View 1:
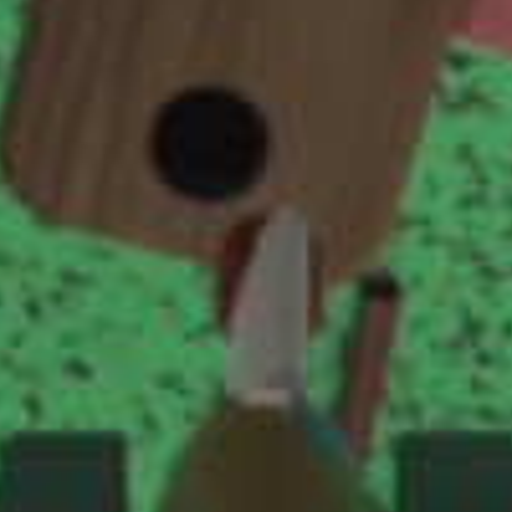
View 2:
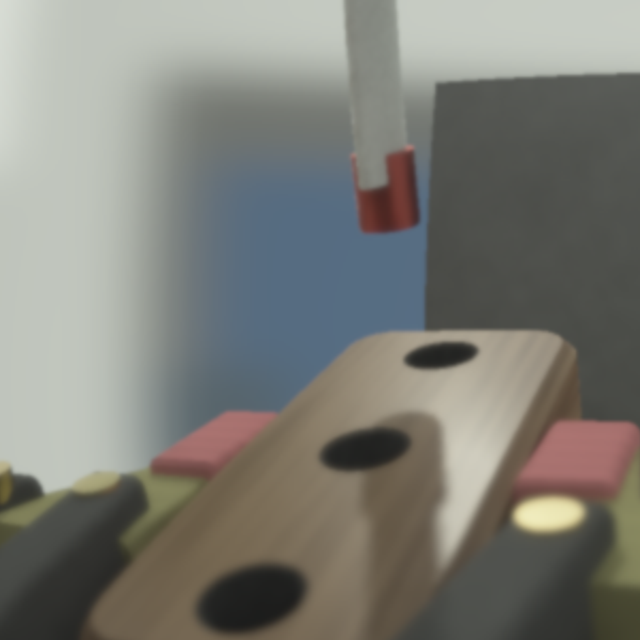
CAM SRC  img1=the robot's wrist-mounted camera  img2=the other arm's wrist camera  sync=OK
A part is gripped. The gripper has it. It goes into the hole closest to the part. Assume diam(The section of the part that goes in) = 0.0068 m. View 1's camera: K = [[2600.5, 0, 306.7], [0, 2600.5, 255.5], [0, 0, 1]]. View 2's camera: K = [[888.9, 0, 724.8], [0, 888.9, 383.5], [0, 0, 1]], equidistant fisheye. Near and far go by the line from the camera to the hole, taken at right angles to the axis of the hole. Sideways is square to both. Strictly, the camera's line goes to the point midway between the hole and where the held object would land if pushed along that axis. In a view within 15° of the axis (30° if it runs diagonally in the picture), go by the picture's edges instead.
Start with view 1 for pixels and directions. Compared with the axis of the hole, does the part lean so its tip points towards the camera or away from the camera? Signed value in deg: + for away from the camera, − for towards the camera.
0
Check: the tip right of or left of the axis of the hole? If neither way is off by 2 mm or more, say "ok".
Right
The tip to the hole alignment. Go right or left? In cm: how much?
0.5 cm left
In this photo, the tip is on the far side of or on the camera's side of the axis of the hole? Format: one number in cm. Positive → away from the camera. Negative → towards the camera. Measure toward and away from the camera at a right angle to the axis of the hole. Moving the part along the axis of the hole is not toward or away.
0.3
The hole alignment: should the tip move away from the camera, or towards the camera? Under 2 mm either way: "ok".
Towards
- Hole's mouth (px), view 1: x=208, y=144
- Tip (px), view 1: x=269, y=262
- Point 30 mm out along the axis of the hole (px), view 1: x=190, y=290
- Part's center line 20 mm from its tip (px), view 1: x=265, y=376
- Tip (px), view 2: x=390, y=226
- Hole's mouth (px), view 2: x=441, y=355
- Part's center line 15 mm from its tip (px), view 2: x=376, y=88
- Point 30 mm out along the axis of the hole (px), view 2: x=413, y=75
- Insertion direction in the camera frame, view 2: [0.00, 0.92, 0.40]
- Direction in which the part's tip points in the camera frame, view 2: [0.01, 0.92, 0.40]
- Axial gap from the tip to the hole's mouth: 1.4 cm
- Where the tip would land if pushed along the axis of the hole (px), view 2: x=405, y=347
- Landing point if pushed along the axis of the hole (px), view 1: x=271, y=197
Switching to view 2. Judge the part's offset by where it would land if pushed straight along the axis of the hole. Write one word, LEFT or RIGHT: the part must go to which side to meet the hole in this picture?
RIGHT
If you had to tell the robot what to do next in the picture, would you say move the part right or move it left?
I'd say move it right.
